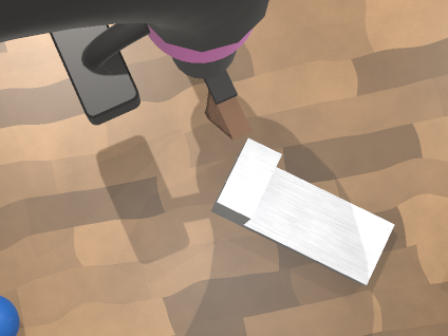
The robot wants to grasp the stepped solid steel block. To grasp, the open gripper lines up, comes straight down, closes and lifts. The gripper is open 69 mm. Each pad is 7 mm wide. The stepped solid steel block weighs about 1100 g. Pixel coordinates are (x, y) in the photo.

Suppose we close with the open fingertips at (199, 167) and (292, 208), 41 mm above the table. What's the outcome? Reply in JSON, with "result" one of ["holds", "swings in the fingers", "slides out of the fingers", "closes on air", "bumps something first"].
{"result": "holds"}
